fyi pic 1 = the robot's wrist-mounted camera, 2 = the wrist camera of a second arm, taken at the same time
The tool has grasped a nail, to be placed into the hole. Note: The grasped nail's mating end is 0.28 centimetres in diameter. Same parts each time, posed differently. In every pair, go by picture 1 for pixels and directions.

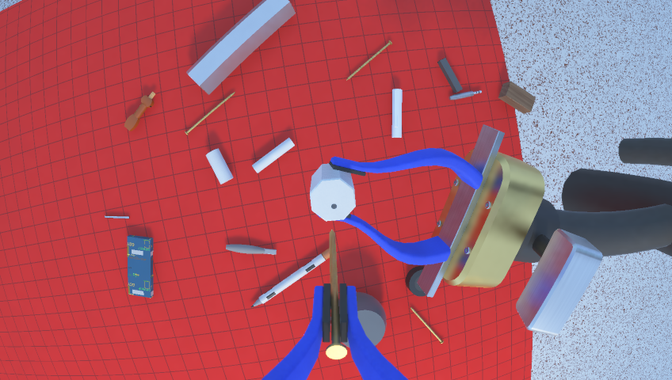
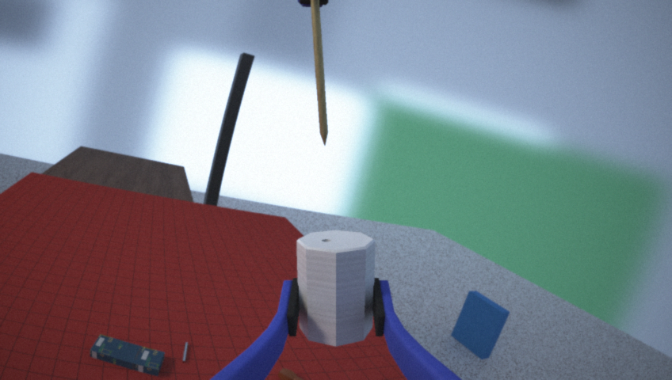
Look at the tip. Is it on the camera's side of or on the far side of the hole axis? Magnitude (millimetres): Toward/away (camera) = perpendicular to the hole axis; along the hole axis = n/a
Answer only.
camera's side, 0.2 mm
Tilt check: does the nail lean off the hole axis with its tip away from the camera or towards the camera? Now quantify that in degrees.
towards, 4°
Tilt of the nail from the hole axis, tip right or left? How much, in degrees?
0°
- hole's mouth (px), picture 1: (334, 206)
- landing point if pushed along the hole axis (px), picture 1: (331, 206)
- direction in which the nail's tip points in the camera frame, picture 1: [-0.03, -0.39, 0.92]

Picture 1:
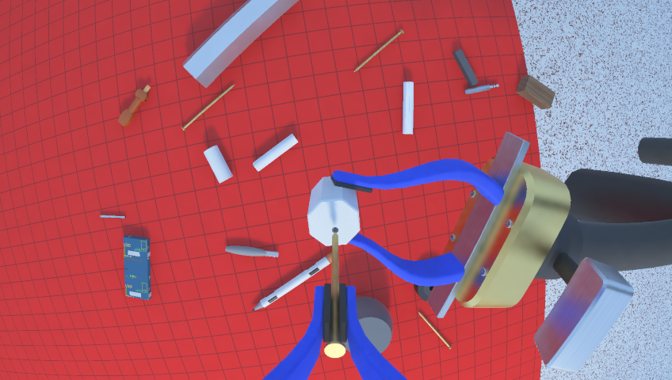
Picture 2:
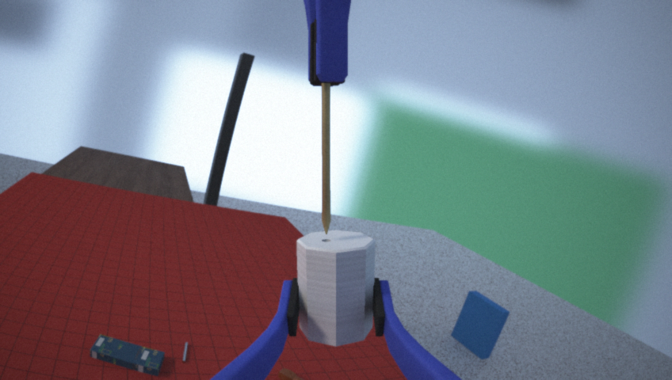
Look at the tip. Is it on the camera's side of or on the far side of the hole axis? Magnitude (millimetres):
0.0 mm
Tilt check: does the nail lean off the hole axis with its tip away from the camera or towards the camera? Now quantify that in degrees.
0°
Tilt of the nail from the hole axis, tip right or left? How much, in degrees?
0°
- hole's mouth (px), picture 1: (335, 230)
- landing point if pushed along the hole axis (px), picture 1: (335, 230)
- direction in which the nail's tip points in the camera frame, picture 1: [0.00, -0.36, 0.93]

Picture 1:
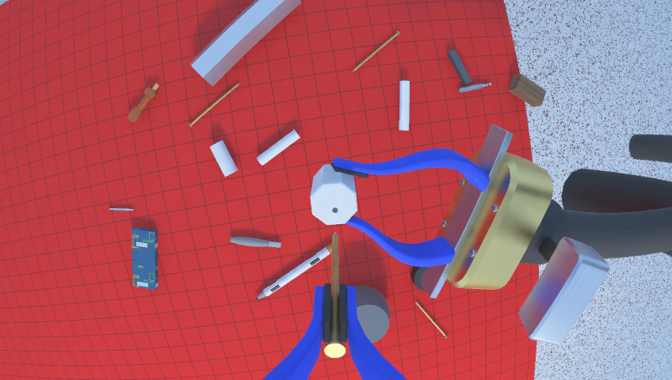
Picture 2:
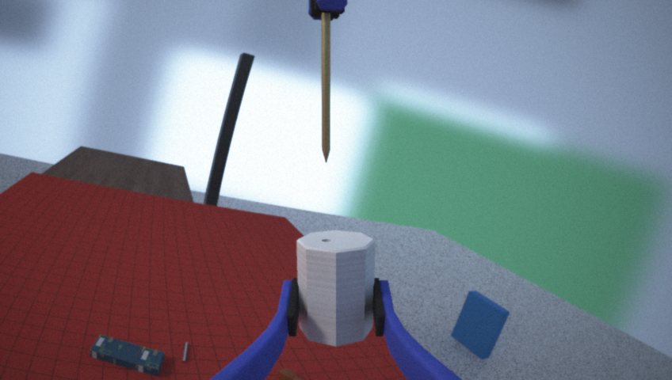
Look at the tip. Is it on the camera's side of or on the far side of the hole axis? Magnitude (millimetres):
0.0 mm
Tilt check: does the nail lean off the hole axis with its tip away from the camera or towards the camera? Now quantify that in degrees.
0°
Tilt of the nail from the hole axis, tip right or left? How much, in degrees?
0°
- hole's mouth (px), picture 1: (335, 210)
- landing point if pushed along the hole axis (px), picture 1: (335, 210)
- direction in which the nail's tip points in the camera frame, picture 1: [0.00, -0.36, 0.93]
